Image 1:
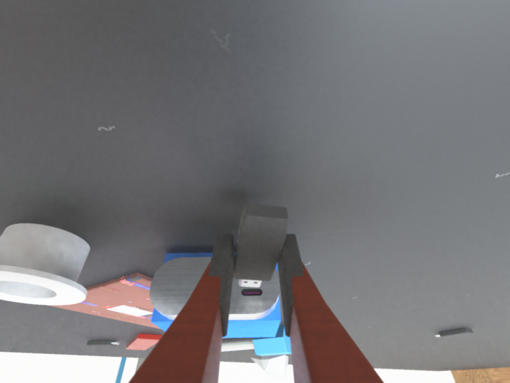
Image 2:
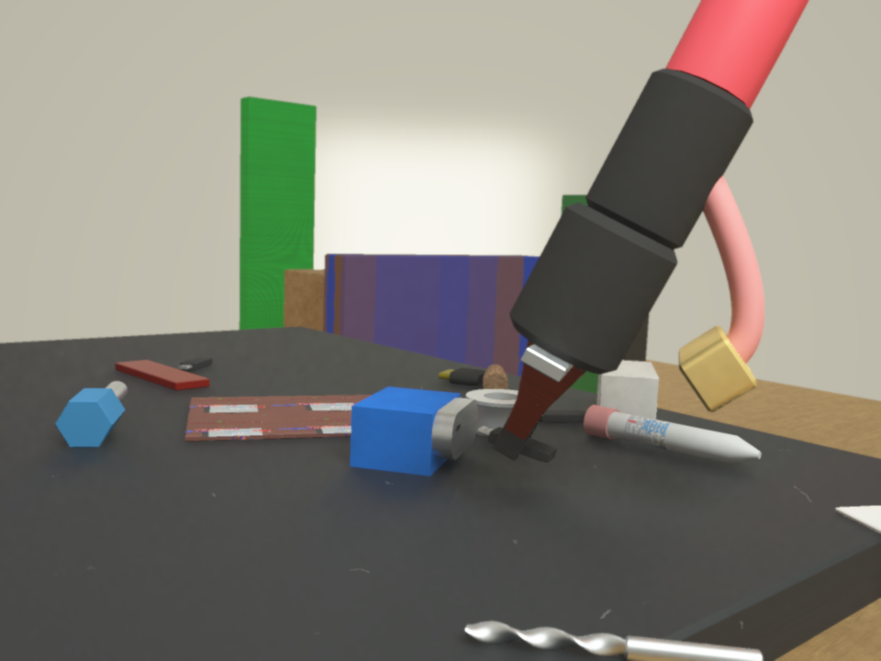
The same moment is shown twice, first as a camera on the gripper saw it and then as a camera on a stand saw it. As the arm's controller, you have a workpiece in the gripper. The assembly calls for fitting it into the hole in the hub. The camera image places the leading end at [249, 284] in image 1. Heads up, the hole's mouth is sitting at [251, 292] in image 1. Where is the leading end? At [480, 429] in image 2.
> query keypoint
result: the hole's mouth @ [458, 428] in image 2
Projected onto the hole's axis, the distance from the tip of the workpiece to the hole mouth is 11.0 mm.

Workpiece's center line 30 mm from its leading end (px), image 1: [262, 230]
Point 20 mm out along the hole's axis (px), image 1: [251, 274]
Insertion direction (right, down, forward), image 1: [0.00, 0.61, 0.79]
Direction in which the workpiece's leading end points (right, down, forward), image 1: [-0.14, 0.76, 0.64]
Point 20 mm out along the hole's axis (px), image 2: [497, 432]
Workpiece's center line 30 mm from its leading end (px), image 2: [536, 450]
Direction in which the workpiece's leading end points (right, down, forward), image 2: [-0.88, -0.29, 0.37]
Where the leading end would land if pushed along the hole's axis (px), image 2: [458, 426]
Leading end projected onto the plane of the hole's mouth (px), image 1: [250, 293]
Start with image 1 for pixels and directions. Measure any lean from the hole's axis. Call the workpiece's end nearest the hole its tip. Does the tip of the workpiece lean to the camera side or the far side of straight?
It leans to the camera side, by 12°.
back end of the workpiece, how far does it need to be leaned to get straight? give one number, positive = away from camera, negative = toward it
-12°
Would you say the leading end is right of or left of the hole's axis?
Left
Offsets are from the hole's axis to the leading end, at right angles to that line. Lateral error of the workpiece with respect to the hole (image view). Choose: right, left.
Left
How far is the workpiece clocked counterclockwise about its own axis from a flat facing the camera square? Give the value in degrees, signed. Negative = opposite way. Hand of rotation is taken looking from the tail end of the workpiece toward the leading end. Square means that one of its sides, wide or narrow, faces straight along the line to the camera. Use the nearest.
+12
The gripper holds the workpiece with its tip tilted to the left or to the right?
The tip is tilted to the left.
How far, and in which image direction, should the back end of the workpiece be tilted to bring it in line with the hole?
9° to the left
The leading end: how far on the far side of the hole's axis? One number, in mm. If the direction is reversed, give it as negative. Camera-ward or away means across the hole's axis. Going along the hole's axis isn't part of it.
-0.3
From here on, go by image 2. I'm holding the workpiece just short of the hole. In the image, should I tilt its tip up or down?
Down
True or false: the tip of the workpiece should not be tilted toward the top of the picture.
True
